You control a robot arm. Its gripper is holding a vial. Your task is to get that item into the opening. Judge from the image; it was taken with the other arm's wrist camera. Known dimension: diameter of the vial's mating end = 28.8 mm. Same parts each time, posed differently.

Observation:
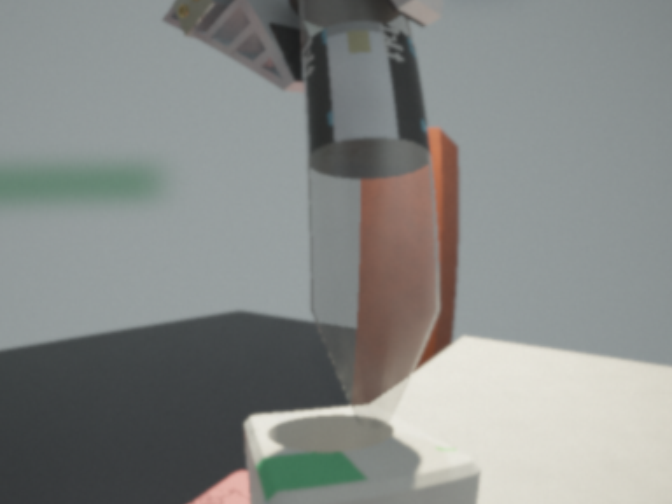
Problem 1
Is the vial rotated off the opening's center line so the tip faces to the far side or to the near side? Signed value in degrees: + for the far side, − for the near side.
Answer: 1.3

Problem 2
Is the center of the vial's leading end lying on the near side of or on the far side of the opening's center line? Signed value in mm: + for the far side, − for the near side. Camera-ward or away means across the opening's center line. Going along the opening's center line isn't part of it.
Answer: -1.4

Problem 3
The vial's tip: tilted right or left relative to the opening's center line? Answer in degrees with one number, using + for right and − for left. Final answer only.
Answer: -2.1

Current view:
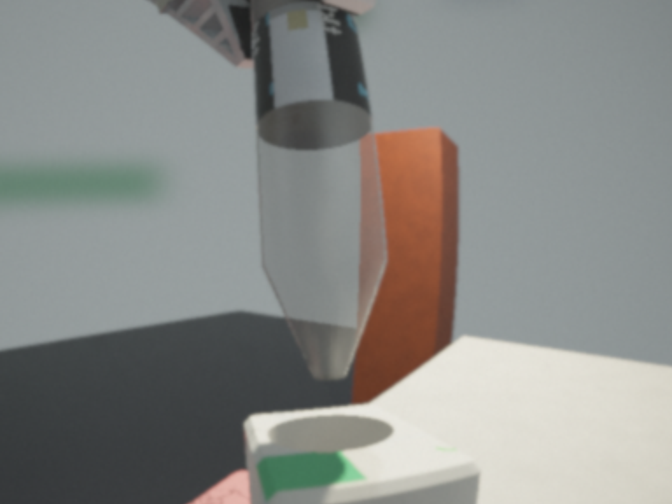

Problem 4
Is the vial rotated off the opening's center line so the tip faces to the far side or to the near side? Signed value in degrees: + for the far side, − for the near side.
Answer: 0.0

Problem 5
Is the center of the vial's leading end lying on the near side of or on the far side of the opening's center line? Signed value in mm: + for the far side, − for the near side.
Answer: 0.0

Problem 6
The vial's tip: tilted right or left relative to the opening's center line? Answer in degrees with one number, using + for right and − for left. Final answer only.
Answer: 0.0

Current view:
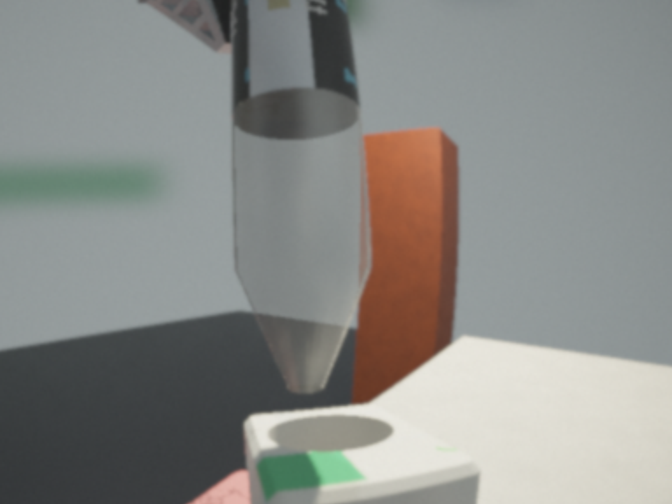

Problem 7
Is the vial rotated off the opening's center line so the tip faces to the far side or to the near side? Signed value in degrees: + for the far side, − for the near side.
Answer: 3.2

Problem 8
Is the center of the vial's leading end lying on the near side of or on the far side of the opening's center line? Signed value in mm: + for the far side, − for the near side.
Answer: -6.0

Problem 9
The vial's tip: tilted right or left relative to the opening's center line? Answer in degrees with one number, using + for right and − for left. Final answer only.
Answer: -1.2

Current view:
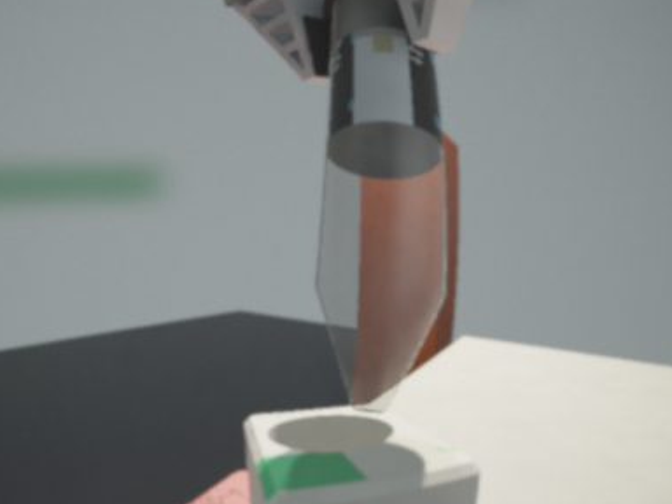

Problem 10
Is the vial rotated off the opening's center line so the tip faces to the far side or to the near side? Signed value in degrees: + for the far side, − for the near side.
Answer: -7.6

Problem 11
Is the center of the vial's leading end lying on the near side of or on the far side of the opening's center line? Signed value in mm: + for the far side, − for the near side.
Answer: -6.8

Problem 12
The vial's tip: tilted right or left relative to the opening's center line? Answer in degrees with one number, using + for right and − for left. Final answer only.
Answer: -7.4

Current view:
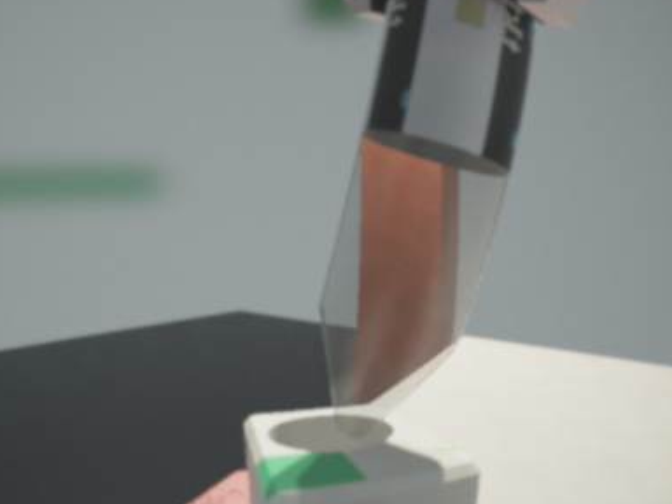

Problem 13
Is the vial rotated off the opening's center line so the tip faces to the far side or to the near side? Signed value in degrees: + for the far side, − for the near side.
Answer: 17.9

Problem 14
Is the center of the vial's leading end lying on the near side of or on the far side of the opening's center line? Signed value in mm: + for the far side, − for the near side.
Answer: -4.1

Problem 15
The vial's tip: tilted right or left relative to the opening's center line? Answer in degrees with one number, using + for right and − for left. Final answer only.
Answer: -17.4

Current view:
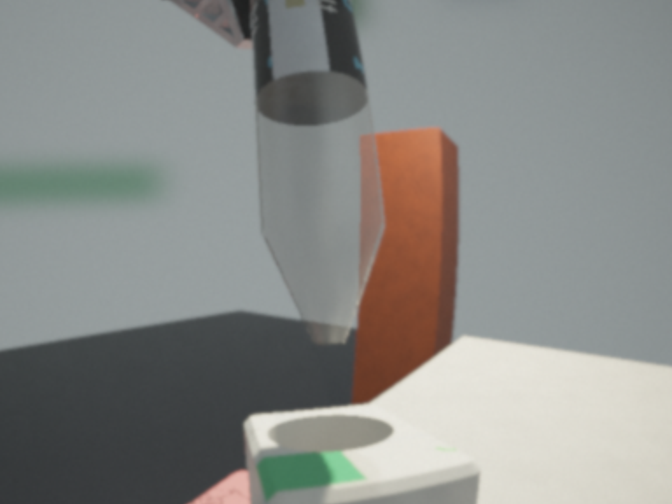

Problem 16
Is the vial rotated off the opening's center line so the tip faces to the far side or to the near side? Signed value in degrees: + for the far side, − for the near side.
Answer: 0.0

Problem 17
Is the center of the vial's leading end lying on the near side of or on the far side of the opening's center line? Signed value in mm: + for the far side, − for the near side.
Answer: 0.3

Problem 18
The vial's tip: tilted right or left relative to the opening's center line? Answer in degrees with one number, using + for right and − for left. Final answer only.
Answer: 0.2

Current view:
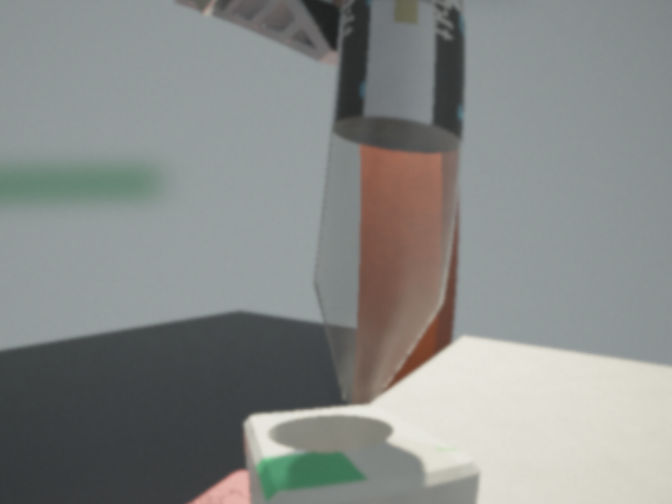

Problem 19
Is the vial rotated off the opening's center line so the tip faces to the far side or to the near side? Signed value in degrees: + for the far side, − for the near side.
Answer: 10.8

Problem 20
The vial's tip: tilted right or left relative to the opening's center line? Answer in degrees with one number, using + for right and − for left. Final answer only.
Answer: -10.9

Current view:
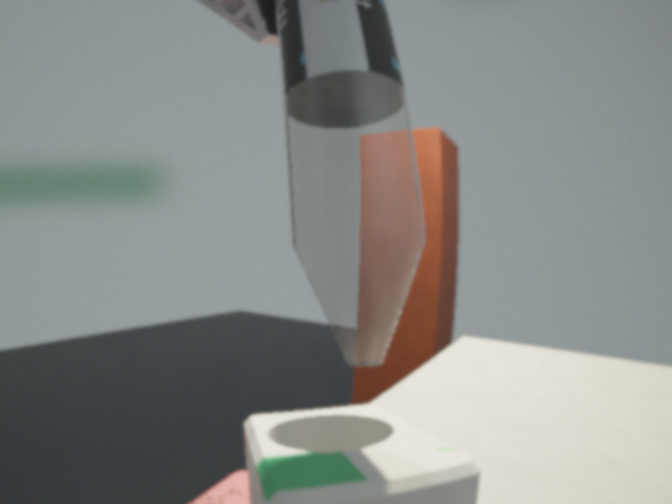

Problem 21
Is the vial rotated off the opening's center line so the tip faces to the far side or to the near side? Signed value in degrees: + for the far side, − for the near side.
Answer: 0.1

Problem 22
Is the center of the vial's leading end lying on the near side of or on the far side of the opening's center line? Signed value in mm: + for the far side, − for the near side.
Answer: -5.5

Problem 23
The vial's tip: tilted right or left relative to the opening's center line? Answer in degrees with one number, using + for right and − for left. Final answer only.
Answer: 0.0
